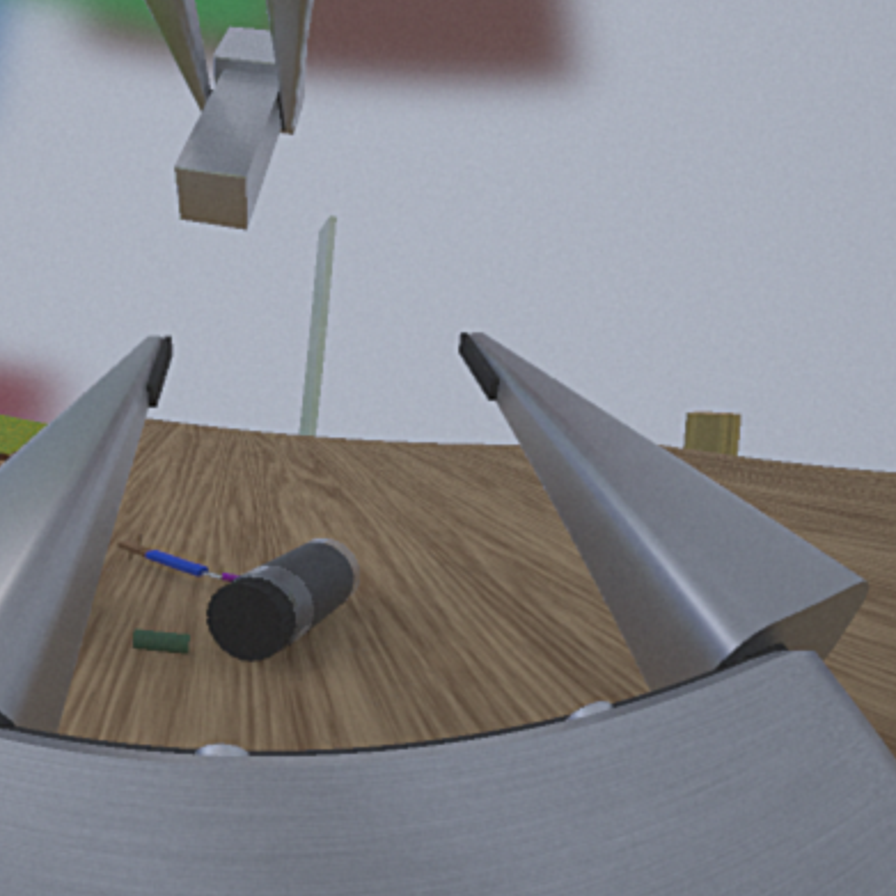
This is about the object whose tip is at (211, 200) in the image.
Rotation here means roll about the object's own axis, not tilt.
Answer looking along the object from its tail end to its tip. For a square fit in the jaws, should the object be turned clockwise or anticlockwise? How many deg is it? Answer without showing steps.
8 deg clockwise

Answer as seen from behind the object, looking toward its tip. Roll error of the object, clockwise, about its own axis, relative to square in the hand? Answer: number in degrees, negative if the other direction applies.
-8
